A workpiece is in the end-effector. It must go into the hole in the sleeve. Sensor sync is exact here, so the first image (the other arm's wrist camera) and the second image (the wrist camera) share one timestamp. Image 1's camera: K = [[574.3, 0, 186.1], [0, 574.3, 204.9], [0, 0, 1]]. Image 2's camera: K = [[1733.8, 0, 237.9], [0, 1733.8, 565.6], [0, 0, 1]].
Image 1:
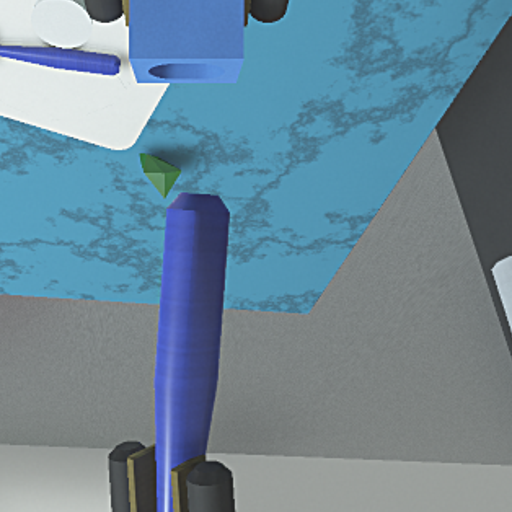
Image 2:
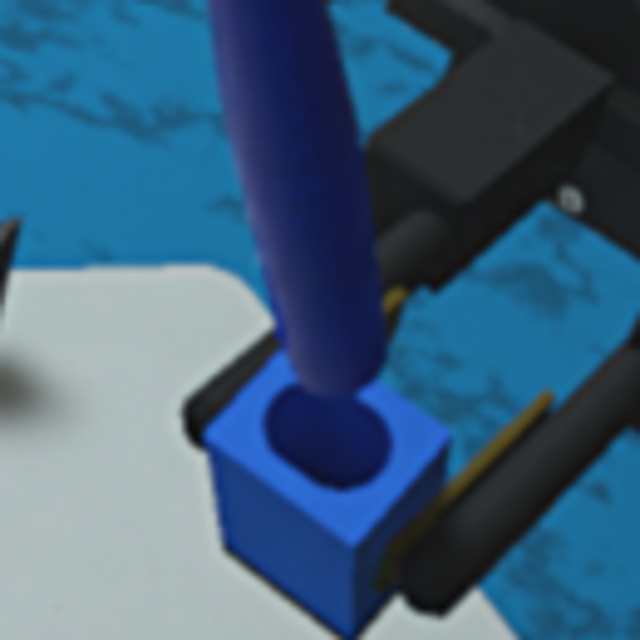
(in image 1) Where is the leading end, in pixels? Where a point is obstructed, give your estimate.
(199,193)
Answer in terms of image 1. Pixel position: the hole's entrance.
(186,71)
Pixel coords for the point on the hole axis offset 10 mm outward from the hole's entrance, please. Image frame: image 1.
(186,113)
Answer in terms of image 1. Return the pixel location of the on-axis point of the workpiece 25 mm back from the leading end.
(192,298)
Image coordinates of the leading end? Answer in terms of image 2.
(334,352)
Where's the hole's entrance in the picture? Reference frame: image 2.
(327,434)
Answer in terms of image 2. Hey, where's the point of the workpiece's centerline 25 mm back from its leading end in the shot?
(311,232)
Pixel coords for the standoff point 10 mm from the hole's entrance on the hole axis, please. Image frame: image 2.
(327,398)
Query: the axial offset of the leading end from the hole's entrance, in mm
28.7
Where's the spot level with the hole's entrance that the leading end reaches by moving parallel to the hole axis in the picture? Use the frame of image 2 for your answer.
(334,460)
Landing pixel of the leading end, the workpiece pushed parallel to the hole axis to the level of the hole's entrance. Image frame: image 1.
(199,74)
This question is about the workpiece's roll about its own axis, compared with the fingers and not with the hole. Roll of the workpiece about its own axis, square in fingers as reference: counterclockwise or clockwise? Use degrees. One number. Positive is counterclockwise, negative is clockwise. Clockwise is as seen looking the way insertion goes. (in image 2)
19
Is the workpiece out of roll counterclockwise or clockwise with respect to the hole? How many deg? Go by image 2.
31° clockwise
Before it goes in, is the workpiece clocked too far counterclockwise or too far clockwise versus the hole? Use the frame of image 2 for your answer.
clockwise
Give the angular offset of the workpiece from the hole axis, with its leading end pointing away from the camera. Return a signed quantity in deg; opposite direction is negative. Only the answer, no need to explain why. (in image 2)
0
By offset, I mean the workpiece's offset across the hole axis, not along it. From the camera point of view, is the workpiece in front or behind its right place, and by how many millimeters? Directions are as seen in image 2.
In front, 3.8 mm
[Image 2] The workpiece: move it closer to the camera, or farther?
Farther
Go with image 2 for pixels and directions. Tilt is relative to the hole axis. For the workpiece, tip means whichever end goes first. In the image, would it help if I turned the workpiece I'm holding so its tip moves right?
No
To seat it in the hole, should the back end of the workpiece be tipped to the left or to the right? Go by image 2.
right
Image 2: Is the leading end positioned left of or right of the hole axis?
Right
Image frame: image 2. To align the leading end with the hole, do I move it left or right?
Left
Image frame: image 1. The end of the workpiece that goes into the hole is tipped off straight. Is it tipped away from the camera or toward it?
toward
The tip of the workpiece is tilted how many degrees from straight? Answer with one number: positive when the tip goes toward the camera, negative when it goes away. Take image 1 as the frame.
+3°
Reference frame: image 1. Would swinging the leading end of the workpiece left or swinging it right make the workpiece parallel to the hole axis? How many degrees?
4° left
